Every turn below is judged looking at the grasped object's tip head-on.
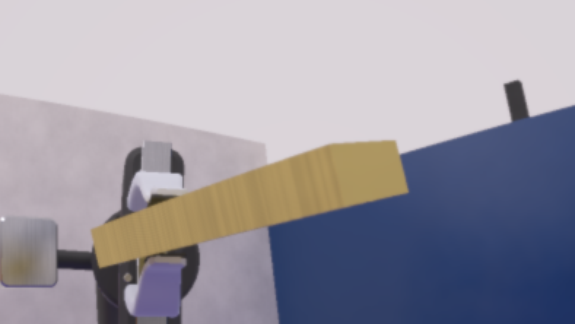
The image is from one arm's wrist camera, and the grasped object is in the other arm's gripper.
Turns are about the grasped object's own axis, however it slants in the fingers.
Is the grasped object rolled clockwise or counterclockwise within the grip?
counterclockwise
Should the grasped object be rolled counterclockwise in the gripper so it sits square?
no
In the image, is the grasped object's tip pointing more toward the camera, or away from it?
toward
